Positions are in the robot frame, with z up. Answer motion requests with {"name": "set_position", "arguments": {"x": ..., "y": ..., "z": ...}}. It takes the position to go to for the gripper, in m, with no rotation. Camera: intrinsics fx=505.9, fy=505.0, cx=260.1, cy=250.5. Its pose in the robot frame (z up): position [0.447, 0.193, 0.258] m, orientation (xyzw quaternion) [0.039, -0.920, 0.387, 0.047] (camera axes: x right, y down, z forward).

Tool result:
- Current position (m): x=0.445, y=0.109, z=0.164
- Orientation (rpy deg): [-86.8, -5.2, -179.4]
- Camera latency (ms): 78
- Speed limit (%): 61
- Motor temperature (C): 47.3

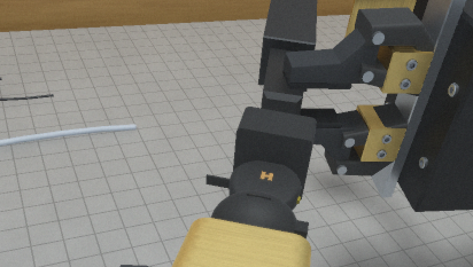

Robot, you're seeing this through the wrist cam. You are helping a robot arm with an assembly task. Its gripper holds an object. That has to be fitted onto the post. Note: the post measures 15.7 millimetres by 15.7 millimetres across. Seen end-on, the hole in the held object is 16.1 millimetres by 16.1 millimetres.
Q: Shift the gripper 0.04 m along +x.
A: {"name": "set_position", "arguments": {"x": 0.485, "y": 0.109, "z": 0.164}}
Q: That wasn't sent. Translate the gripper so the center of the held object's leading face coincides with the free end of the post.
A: {"name": "set_position", "arguments": {"x": 0.443, "y": 0.079, "z": 0.159}}
